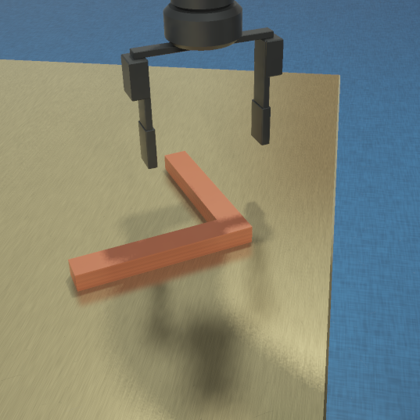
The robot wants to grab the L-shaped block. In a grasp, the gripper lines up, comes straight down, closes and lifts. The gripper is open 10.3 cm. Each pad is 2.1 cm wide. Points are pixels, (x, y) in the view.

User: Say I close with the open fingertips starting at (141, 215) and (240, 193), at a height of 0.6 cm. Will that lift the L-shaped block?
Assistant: Yes.
